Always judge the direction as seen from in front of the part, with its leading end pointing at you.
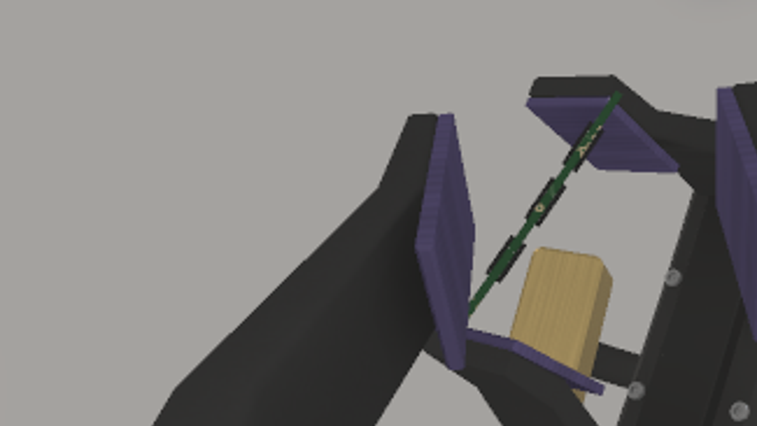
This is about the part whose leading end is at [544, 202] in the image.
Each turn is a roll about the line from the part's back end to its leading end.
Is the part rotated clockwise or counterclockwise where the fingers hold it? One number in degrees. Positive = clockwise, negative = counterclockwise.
13

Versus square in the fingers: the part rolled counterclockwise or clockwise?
Clockwise

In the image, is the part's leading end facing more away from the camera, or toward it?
Toward
